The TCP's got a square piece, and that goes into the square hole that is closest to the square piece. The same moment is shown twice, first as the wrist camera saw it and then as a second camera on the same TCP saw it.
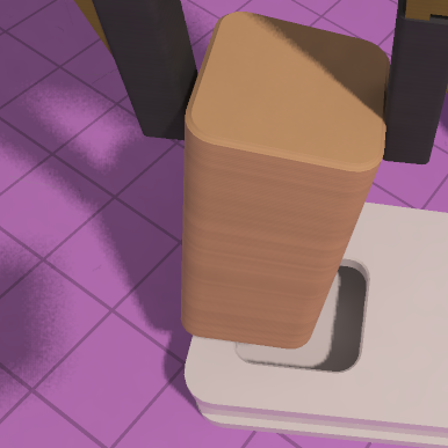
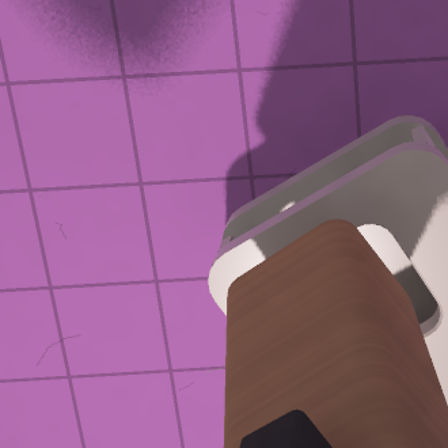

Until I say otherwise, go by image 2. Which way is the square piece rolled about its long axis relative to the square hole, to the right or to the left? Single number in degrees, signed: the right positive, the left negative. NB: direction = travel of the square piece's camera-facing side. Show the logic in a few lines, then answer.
Across its tip, its midline runs from [264, 334] to [378, 261]
Matched to the square hole, that would run from [263, 333] to [379, 262]
So it's rolled about 1° to the left
Final answer: -1

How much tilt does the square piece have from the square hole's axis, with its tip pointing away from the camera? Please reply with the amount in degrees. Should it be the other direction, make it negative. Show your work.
If it were straight, the square piece would be seen about 31° from end-on
It's seen about 36° from end-on
Its tail end leans 36 - 31 = 5° further from the camera, so its tip points nearer to the camera
Final answer: -5

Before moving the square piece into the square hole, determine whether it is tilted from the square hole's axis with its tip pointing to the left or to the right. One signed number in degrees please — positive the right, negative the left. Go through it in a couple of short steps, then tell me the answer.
Tip at [321, 298]
30 mm back along its center line: [337, 397]
If it were straight, that would be at [314, 388]
The difference has a component of 23.1 px to the right
At about 5.65 px/mm, that's 23.1 / 5.65 = 4.1 mm
Its tail end leans asin(4.1 / 30) = 8° that way, so its tip points to the left
Final answer: -8

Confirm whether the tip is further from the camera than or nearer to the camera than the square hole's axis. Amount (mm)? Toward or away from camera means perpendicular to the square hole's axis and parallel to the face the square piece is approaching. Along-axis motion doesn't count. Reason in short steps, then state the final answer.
Image 2: tip at [321, 298], square hole at [355, 303]
Image 1: tip at [255, 285], square hole at [304, 307]
Let g be the gap along the axis, d the offset away from image 2's camera, and s the offset to the right in image 2
s ≈ -7.8 mm
In image 2 it looks -1.2 mm out along the axis: 0.52 g + 0.85 d + 0.03 s = -1.2
In image 1 it looks 5.5 mm out along the axis: 0.38 g - 0.61 d + 0.69 s = 5.5
Solving: g = 13.5 mm, d = -9.4 mm
Final answer: 9.4 mm nearer
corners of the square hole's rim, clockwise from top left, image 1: [256, 246], [370, 260], [357, 373], [230, 359]
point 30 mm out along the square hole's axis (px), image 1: [305, 258]
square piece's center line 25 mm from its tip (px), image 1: [266, 234]
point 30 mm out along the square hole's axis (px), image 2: [356, 384]
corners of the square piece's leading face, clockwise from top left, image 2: [223, 289], [340, 213], [413, 306], [302, 376]
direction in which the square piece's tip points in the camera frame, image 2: [-0.16, -0.38, 0.91]
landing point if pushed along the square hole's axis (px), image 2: [323, 266]
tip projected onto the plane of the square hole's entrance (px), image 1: [258, 306]
